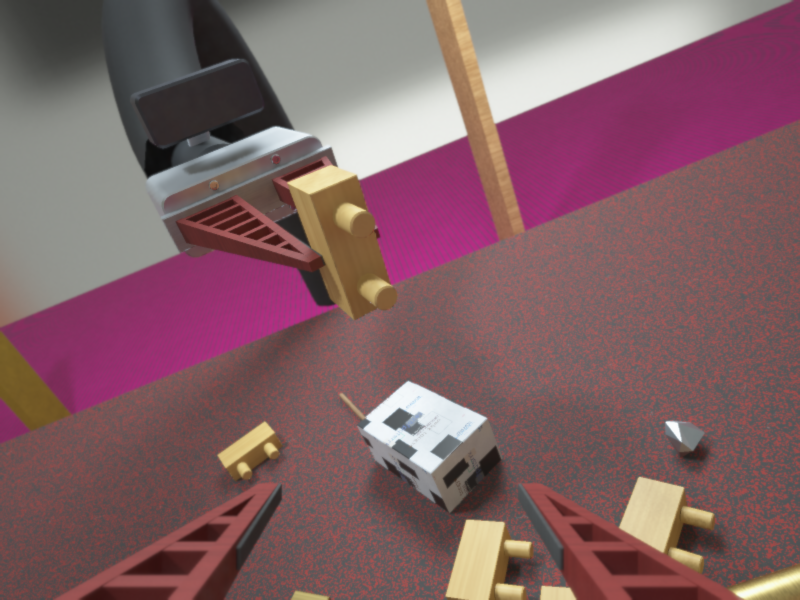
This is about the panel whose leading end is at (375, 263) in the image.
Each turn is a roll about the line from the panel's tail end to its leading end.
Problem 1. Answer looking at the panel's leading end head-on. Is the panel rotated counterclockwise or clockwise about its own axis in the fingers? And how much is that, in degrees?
Clockwise, 1 degree

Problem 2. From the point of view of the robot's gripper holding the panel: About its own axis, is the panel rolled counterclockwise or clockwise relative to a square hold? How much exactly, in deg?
Counterclockwise, 1 degree

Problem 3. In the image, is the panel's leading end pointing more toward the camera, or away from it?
Toward
